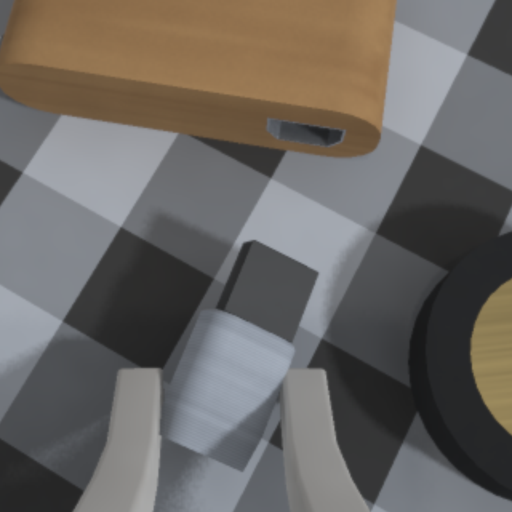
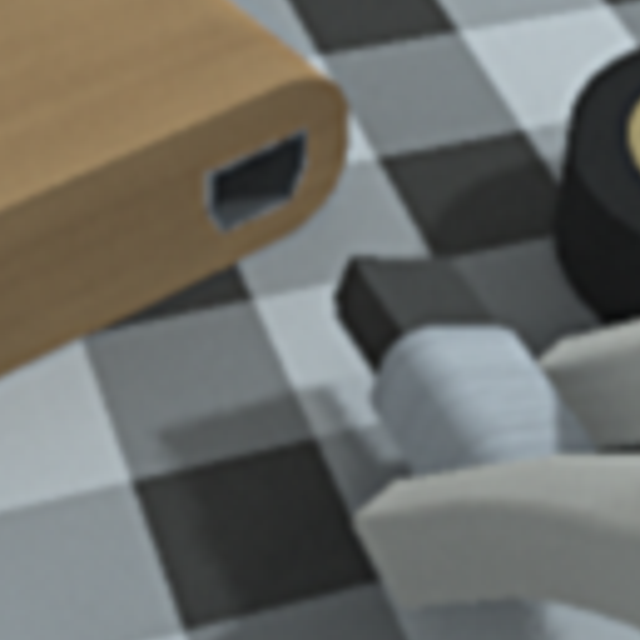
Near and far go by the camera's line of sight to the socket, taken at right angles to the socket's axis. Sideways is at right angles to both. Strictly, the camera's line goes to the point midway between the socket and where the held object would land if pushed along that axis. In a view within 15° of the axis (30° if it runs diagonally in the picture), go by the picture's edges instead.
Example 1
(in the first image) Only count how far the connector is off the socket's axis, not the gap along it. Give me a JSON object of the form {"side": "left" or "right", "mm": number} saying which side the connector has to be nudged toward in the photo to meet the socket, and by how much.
{"side": "right", "mm": 1}
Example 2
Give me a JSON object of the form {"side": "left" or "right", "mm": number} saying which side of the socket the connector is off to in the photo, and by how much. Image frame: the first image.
{"side": "left", "mm": 1}
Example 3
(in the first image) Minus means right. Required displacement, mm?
-1 mm
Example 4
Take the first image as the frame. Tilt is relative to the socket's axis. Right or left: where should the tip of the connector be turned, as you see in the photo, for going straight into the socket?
left
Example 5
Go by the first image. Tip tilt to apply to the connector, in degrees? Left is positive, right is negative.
+13°
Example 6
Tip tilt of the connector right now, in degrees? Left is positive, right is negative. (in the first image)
-13°
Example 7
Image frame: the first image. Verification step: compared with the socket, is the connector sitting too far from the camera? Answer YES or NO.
NO
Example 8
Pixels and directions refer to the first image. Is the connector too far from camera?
No
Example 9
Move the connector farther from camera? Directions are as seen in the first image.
Yes
